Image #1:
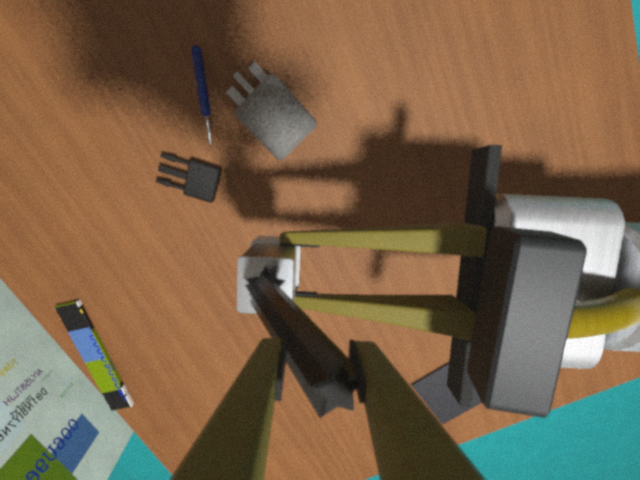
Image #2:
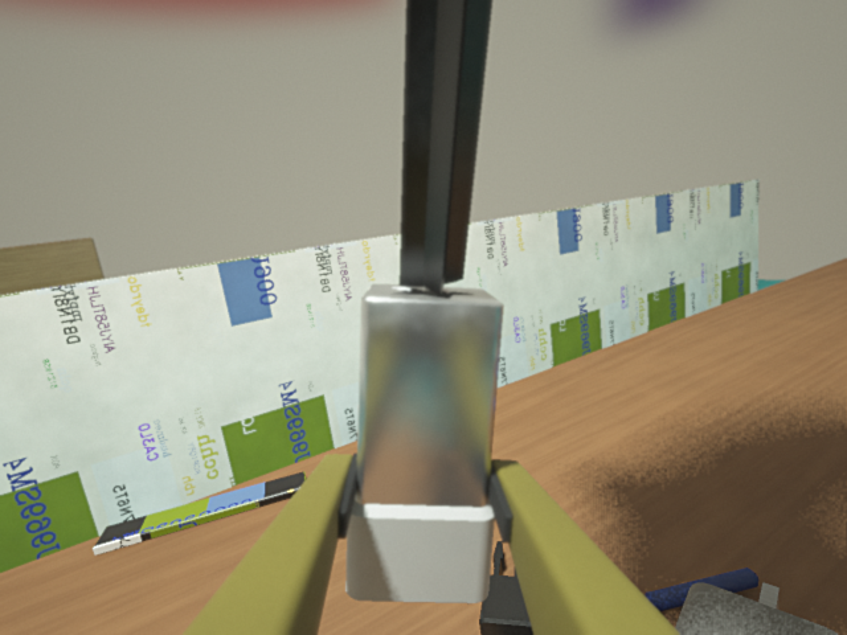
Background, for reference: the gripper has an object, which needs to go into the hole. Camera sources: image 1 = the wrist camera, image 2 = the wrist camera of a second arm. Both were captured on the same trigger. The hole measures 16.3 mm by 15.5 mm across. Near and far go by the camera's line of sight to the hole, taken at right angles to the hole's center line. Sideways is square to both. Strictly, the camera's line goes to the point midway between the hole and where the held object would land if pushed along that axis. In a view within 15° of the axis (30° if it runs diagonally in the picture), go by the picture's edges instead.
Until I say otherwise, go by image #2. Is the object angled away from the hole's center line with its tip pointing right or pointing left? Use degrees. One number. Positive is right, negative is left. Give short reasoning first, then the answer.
Tip at (428,281)
30 mm back along its center line: (438,113)
If it were straight, that would be at (436,117)
The difference has a component of 1.6 px right
At about 5.83 px/mm, that's 1.6 / 5.83 = 0.3 mm
Its back end leans asin(0.3 / 30) = 1° that way, so its tip points left
Final answer: -1
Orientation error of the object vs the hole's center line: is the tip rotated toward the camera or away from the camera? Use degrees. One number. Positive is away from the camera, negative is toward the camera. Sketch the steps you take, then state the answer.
If it were straight, the object would be seen about 84° from end-on
It's seen about 64° from end-on
Its back end leans 84 - 64 = 20° toward the camera, so its tip points away from the camera
Final answer: 20
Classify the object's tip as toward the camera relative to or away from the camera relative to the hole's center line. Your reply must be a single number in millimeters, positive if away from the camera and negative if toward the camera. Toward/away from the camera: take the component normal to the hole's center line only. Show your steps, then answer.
Image #2: tip at (428,281), hole at (430,292)
Image #1: tip at (260,288), hole at (265,286)
Let g be the gap along the axis, d the offset away from image #2's camera, and s the offset to the right in image #2
s ≈ -0.5 mm
In image #2 it looks 2.1 mm out along the axis: 0.99 g + 0.12 d = 2.1
In image #1 it looks -1.6 mm across the axis (right is positive): -0.94 d - 0.33 s = -1.6
Solving: g = 1.9 mm, d = 1.9 mm
Final answer: 1.9
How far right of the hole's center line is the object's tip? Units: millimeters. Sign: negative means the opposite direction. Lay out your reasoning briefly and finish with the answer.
Tip at (428,281), hole at (430,292)
Gap along the axis ≈ 1.9 mm
Pushed straight in, it lands at (427,290)
Its miss has a component of 2.7 px left
Scale that way ≈ 5.18 px/mm
Offset = 2.7 / 5.18 = 0.5 mm
Final answer: -0.5
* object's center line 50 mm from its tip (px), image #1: (299,339)
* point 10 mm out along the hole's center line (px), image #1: (261,293)
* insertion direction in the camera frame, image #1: [-0.03, -0.14, 0.99]
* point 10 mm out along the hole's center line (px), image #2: (433,239)
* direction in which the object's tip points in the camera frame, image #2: [-0.05, 0.86, 0.51]
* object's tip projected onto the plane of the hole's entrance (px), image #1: (260,287)
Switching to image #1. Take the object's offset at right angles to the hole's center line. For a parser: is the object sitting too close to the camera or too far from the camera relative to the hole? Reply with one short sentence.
It is too far from the camera.
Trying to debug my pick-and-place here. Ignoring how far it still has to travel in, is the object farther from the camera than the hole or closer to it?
Farther
